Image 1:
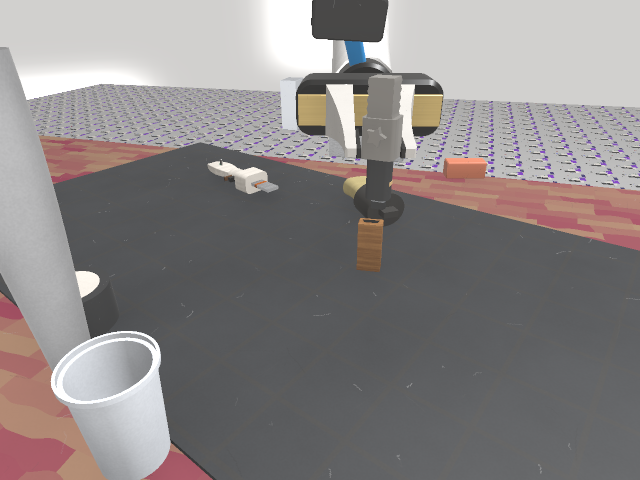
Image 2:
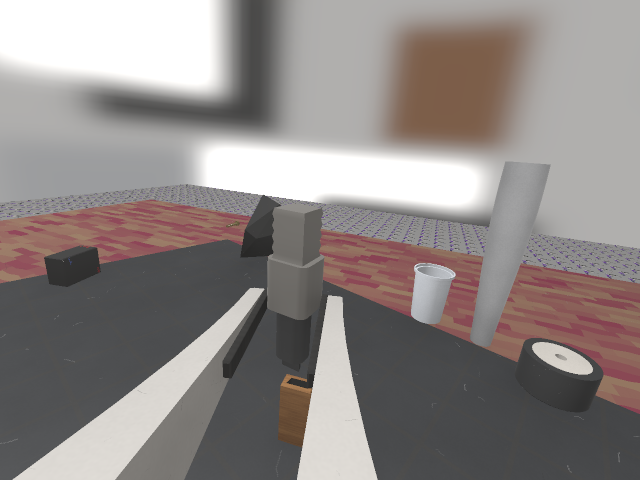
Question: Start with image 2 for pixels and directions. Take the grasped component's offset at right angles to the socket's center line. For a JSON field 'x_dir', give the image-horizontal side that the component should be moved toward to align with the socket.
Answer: right
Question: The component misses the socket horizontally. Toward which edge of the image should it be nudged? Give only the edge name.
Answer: right
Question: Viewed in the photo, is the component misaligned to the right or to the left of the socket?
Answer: Left
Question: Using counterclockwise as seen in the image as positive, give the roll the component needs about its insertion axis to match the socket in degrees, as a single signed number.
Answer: 13
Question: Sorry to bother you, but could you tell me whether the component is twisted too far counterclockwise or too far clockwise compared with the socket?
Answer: Clockwise
